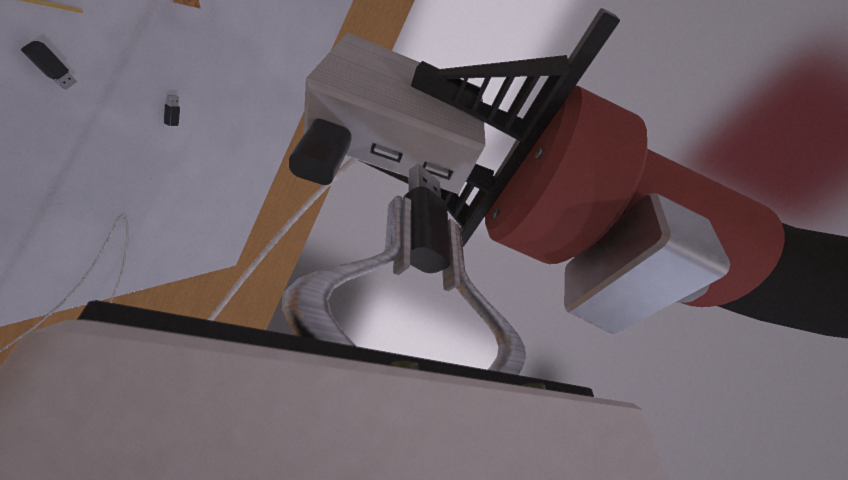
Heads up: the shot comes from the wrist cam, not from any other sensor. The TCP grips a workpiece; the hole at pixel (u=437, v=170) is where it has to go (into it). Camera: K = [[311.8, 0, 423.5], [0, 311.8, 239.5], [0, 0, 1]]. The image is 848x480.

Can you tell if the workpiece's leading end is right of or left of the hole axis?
Left
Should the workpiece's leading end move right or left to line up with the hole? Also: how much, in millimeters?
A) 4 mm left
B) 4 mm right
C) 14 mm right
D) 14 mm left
B
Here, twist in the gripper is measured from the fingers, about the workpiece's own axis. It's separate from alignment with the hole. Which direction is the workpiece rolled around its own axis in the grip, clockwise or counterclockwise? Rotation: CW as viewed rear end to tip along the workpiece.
Clockwise
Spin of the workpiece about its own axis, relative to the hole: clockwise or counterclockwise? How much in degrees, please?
Clockwise, 30.5°
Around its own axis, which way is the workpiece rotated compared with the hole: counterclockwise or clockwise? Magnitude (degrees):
Clockwise, 30.5°
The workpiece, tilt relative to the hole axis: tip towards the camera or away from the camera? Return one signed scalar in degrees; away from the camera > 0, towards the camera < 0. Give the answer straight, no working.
-6.7
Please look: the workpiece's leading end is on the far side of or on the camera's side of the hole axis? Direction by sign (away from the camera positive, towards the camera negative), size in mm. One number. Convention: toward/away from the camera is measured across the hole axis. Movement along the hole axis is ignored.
-7
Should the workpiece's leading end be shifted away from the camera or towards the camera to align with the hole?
Away
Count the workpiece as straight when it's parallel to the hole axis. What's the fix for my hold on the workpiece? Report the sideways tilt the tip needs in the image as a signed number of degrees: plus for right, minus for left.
7.1°
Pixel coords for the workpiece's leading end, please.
[424, 175]
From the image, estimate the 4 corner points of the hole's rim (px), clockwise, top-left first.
[424, 160], [453, 171], [449, 180], [421, 170]
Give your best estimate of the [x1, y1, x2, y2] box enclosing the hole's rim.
[421, 160, 453, 180]
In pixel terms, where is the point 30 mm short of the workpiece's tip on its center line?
[426, 246]
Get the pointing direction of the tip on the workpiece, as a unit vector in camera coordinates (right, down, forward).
[-0.02, -0.82, 0.57]
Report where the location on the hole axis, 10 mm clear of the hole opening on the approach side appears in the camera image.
[435, 186]
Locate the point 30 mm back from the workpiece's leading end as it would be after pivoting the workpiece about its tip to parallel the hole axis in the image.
[414, 238]
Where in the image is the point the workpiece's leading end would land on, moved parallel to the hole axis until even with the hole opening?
[428, 153]
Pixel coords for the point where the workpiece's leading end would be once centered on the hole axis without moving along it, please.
[434, 193]
